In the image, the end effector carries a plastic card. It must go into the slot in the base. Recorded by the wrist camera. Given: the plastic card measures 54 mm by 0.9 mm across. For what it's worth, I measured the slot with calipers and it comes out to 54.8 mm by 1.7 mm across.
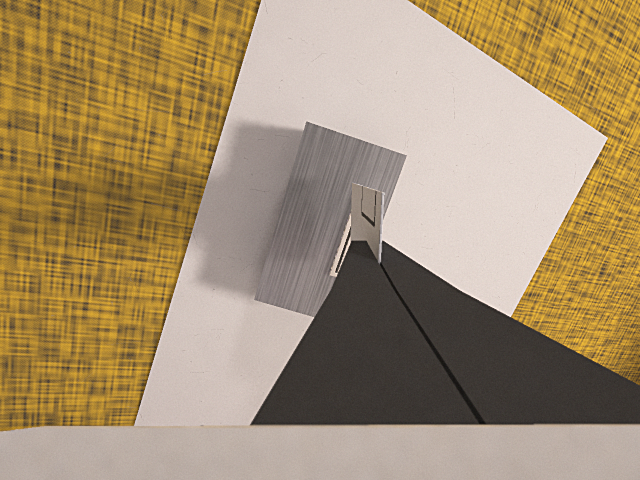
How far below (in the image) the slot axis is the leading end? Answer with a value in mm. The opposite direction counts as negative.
-7.9

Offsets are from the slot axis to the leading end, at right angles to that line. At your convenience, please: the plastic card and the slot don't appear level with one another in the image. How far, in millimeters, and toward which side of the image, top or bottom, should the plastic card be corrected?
Toward the bottom, 7.9 mm

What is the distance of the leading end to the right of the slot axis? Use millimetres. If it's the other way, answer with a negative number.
+0.2

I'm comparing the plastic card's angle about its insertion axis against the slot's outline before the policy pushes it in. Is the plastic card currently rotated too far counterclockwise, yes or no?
Yes.

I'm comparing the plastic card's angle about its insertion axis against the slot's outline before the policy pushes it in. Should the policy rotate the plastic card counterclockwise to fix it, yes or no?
No.

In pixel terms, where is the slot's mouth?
(348, 235)

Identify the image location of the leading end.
(351, 226)

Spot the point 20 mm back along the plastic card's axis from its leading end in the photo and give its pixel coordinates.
(355, 233)

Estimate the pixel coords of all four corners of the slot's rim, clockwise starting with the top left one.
(361, 196), (363, 197), (337, 272), (335, 271)

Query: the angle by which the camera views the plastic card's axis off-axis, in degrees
12 deg

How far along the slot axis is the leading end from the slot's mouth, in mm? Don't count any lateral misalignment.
Unclear when looking along the axis: probably 0 to 19 mm. A side view would settle it.

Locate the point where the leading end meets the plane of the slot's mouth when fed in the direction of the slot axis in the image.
(349, 223)

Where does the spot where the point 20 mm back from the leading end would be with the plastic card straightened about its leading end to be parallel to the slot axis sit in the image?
(355, 233)
